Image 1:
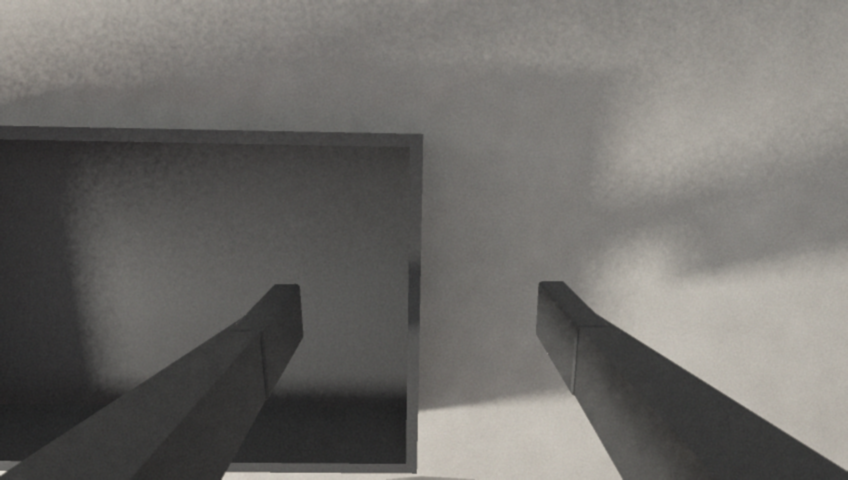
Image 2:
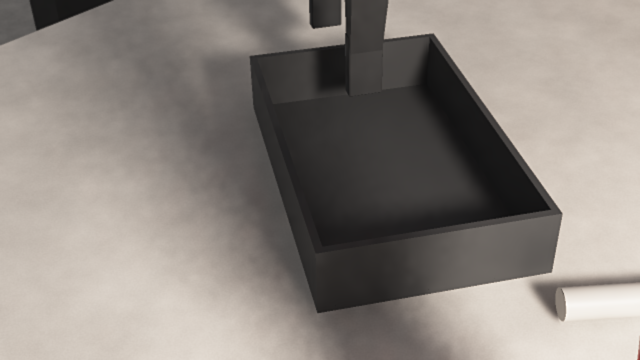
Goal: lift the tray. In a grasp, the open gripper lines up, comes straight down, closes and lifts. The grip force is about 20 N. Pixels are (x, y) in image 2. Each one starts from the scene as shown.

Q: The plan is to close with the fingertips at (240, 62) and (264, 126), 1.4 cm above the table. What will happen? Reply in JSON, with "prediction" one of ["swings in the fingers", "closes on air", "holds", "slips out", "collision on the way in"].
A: {"prediction": "collision on the way in"}

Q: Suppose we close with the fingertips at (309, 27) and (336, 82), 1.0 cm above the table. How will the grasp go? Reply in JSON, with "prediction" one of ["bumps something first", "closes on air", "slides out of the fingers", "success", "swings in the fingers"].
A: {"prediction": "bumps something first"}

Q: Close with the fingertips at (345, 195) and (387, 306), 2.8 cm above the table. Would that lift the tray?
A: Yes.

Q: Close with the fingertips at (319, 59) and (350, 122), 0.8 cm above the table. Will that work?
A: Yes

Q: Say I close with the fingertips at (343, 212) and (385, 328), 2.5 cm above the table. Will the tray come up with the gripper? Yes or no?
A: Yes

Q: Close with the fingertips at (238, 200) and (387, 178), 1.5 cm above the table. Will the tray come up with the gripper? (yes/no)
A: yes
